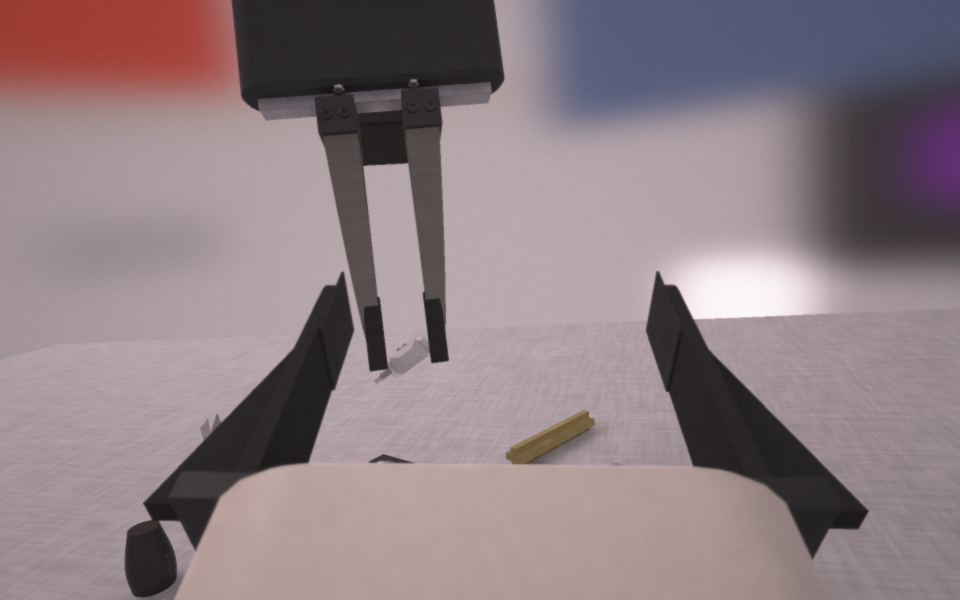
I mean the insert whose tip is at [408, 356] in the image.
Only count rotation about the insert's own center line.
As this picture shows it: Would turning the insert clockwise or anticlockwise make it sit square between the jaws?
Clockwise

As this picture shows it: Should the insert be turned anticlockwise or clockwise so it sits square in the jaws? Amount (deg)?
Clockwise, 30°

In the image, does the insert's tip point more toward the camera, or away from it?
Toward

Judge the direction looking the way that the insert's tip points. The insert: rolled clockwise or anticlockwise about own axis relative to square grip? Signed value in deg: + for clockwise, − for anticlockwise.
30

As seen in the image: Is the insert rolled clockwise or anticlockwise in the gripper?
Anticlockwise
